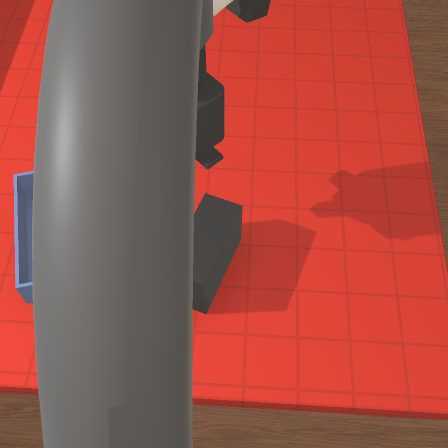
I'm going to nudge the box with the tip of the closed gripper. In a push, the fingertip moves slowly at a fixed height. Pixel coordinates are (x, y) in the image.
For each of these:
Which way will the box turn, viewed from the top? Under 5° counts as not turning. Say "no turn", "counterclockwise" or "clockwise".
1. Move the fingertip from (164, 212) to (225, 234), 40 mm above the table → clockwise
